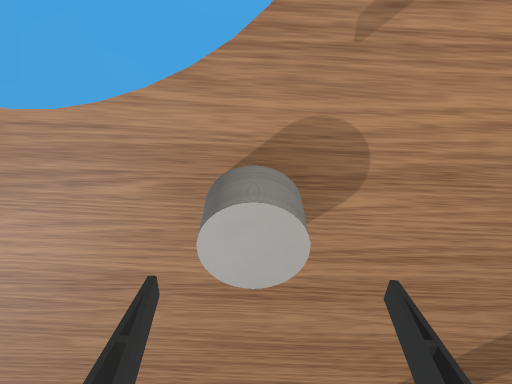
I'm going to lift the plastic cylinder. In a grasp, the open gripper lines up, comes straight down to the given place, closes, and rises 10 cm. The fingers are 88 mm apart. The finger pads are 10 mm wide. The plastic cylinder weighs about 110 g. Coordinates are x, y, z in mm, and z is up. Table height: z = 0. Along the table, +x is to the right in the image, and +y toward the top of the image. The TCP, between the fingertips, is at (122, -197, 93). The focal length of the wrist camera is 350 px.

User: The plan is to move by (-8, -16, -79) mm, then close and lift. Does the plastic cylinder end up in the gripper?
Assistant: Yes.

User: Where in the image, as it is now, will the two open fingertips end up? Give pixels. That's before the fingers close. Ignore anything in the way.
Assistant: (179, 203) and (326, 206)

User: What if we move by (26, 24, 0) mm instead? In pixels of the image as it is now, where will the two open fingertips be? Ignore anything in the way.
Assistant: (222, 237) and (473, 242)

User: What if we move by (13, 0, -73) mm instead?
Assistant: (211, 186) and (368, 189)

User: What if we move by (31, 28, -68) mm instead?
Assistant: (243, 143) and (416, 147)

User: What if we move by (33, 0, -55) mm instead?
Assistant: (248, 203) and (417, 207)
